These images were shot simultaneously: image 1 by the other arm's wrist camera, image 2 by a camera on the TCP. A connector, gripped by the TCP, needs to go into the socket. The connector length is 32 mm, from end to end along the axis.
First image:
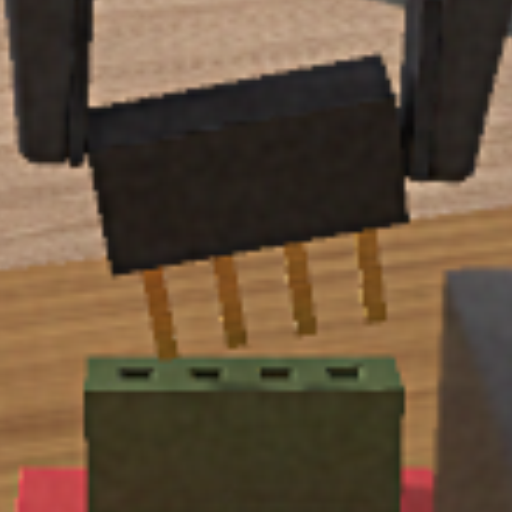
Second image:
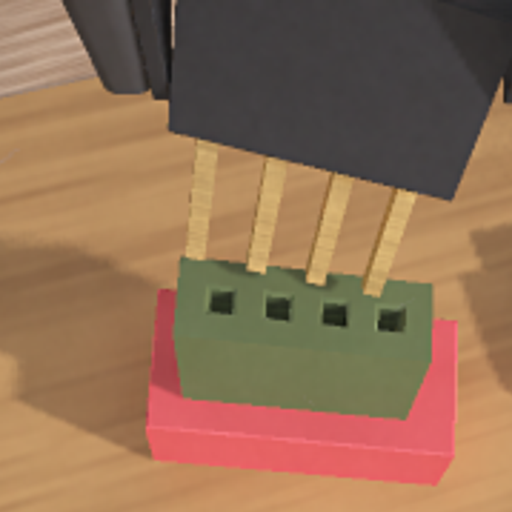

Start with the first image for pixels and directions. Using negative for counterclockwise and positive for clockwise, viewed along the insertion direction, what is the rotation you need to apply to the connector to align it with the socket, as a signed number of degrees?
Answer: +3.5°

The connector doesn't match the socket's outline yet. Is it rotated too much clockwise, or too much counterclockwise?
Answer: It's rotated too much counterclockwise.

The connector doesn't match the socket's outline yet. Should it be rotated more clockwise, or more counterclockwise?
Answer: It should be rotated more clockwise.

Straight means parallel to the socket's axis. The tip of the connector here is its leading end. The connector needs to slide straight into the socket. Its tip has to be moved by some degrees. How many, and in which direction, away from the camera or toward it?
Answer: 19.5 degrees, toward the camera.

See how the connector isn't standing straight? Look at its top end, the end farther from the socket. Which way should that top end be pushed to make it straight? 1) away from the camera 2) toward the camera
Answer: 1

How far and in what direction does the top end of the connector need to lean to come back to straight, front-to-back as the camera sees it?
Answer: 19.5° away from the camera

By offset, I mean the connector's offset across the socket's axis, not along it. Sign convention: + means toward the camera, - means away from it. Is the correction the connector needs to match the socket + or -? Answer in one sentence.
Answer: The correction is -.

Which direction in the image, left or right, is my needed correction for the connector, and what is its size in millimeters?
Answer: Left, 3.4 mm

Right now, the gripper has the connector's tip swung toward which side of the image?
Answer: Right

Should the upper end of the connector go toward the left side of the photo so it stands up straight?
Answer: No
